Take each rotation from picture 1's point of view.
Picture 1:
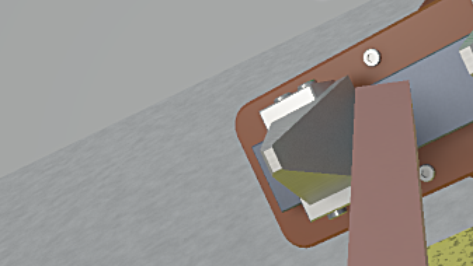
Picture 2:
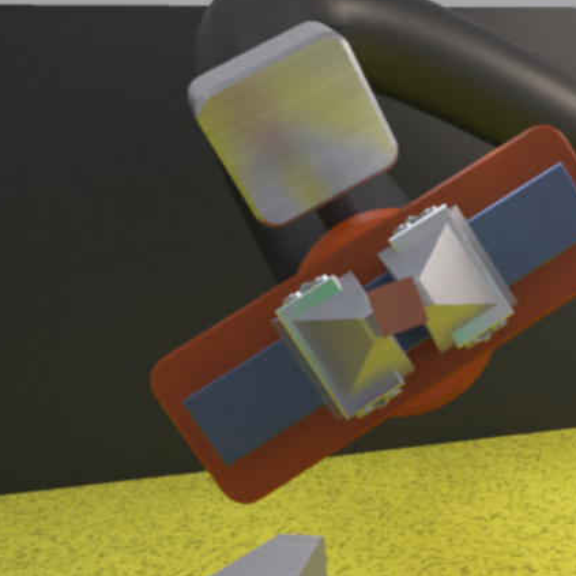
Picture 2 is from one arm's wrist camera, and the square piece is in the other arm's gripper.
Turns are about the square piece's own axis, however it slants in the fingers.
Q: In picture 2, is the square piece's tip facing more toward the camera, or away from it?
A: Toward
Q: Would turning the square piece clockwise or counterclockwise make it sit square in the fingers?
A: Clockwise
